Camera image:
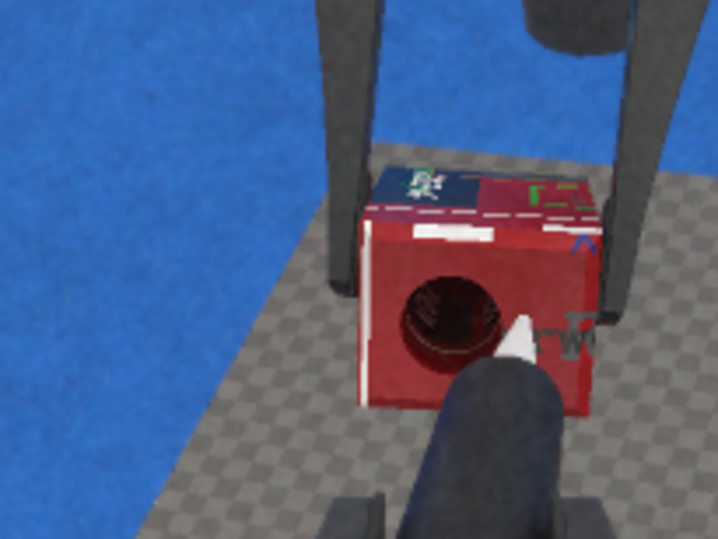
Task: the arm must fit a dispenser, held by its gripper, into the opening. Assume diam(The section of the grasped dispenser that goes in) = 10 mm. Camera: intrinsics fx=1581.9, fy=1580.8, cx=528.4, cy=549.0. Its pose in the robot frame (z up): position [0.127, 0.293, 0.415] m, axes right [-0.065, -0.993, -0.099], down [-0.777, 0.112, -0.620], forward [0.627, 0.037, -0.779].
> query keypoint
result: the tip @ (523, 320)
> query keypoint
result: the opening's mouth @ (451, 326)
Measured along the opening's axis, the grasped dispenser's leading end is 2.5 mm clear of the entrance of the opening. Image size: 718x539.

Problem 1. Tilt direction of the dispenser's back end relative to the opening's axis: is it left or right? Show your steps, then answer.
Tip at (523, 320)
50 mm back along its center line: (504, 407)
If it were straight, that would be at (526, 417)
The difference has a component of 21.0 px left
At about 7.71 px/mm, that's 21.0 / 7.71 = 2.7 mm
Its back end leans asin(2.7 / 50) = 3° that way, so its tip points right
Final answer: left
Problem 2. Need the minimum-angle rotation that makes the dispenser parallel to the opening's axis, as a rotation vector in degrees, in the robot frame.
[1, -2, 3]
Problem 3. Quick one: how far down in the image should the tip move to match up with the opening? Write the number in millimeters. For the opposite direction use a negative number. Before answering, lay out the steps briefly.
Tip at (523, 320), opening at (451, 326)
Gap along the axis ≈ 2.5 mm
Pushed straight in, it lands at (523, 316)
Its miss has a component of 9.6 px up in the image
Scale that way ≈ 6.09 px/mm
Offset = 9.6 / 6.09 = 1.6 mm
Final answer: 1.6
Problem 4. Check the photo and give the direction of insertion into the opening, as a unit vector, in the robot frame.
[0.88, 0.00, -0.48]
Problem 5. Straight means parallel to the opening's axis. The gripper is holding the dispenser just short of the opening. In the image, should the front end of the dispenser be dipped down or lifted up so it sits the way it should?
up
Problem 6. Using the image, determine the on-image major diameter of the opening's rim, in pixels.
102 px
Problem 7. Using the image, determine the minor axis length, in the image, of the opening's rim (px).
99 px
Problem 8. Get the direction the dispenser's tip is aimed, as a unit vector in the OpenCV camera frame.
[0.05, -0.36, 0.93]
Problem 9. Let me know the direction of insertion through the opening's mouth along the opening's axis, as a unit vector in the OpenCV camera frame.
[-0.01, -0.39, 0.92]
